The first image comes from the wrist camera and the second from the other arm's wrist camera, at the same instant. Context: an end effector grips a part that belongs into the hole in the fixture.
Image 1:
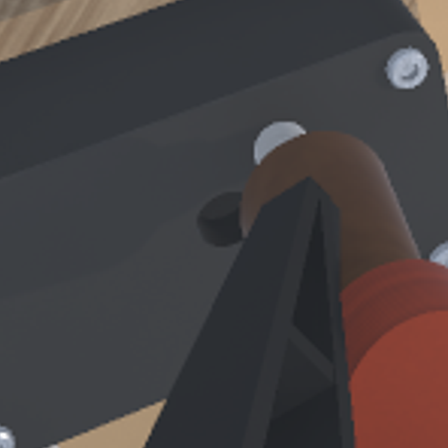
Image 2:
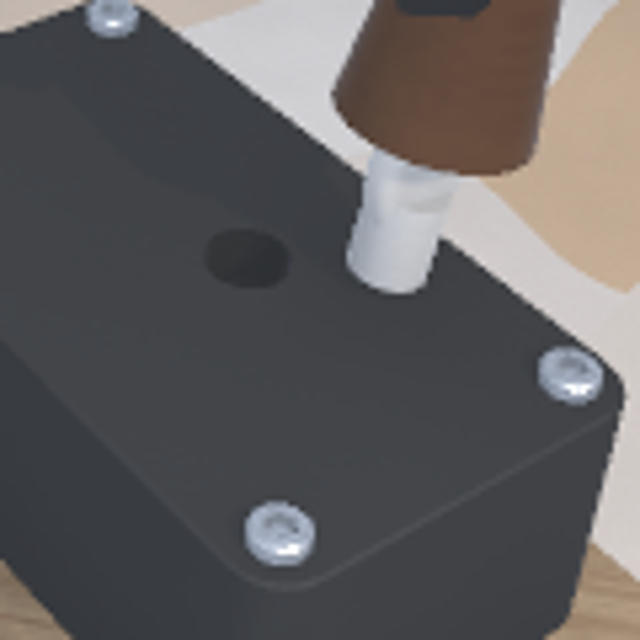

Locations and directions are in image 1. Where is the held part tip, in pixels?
(281, 147)

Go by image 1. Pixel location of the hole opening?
(227, 219)

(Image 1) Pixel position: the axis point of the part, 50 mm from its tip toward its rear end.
(396, 336)

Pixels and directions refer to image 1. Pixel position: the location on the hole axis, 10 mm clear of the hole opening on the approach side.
(245, 262)

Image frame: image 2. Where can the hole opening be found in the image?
(247, 258)

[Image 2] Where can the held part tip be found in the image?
(385, 269)

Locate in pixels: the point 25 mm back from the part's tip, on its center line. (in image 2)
(452, 57)

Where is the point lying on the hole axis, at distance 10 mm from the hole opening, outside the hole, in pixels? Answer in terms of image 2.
(256, 181)

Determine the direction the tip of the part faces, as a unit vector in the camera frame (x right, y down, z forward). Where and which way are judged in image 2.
[-0.18, 0.86, 0.47]

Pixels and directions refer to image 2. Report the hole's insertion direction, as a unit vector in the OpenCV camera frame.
[-0.03, 0.83, 0.56]

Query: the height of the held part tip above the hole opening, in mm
1.3 mm

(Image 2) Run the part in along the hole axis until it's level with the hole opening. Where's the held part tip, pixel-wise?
(383, 279)

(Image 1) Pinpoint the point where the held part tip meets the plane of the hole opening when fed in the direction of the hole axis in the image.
(278, 142)

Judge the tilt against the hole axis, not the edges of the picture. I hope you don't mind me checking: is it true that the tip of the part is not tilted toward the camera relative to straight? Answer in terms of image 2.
No

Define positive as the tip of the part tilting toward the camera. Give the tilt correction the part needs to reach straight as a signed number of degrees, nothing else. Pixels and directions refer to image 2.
-7

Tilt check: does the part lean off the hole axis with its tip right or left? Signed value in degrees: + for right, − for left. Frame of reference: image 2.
-7

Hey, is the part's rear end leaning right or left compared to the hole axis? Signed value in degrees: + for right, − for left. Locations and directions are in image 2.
7
